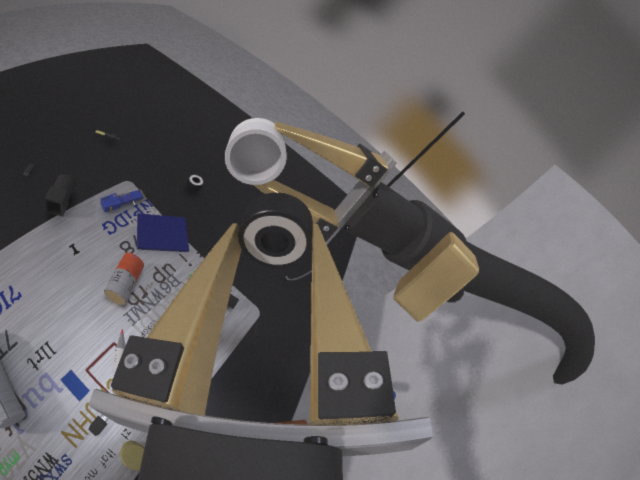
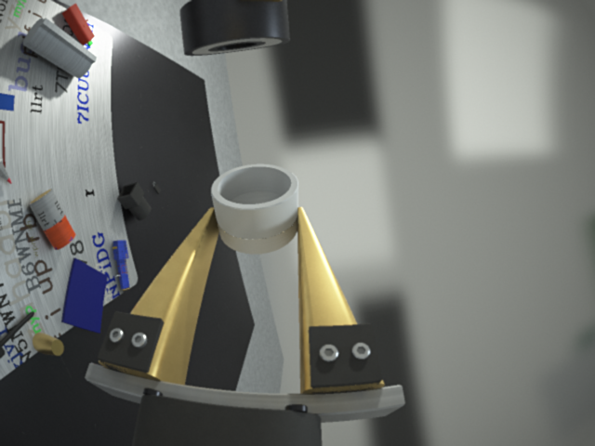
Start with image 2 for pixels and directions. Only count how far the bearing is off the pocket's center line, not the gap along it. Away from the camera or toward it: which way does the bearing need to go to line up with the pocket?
away
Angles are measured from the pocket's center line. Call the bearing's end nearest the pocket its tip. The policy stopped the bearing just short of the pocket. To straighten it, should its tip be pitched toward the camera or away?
Its tip should be pitched away from the camera.
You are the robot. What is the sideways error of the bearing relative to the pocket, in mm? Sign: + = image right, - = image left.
-3 mm
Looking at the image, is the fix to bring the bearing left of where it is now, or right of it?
The fix is to bring it right.
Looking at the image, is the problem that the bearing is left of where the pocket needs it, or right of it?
It's left of it.
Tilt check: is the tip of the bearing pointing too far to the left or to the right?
right
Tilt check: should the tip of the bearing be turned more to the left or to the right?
left
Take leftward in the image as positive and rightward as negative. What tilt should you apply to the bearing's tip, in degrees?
3°
